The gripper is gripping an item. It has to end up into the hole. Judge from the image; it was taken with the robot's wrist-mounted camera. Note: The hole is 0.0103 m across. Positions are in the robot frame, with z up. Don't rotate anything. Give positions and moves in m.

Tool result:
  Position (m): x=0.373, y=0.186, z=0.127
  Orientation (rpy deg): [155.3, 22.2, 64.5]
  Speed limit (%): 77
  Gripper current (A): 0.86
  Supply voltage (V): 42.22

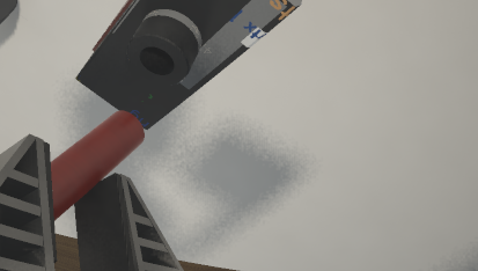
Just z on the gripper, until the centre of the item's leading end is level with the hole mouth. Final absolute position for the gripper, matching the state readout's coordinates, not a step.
x=0.373, y=0.186, z=0.102
